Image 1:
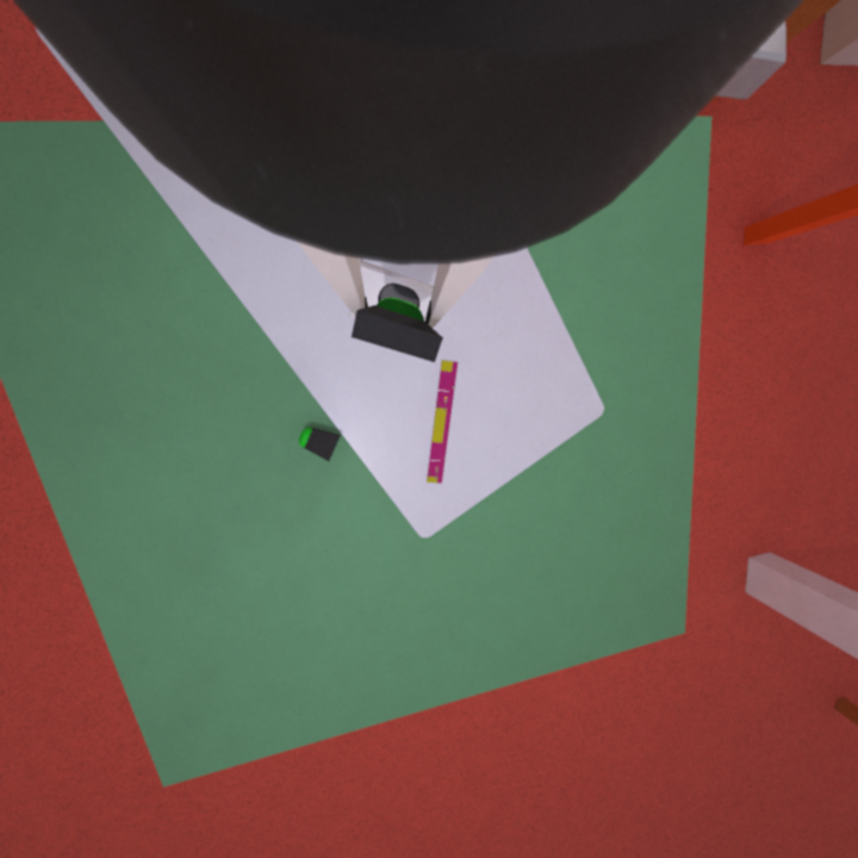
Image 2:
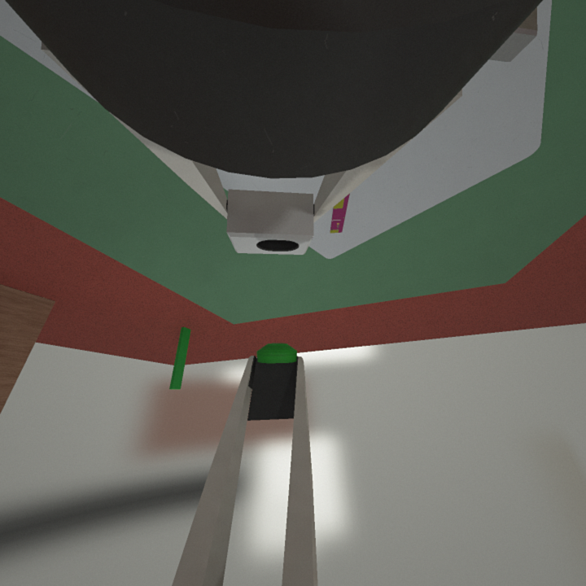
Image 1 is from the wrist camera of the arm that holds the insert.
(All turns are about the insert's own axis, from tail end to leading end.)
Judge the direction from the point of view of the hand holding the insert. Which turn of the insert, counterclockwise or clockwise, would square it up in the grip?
counterclockwise
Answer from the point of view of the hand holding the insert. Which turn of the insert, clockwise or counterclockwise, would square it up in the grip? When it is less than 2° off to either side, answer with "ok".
counterclockwise
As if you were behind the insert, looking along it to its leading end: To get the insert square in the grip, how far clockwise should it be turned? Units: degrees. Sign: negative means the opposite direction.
-15
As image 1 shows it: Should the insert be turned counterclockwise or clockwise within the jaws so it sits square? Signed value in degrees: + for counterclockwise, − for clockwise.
15
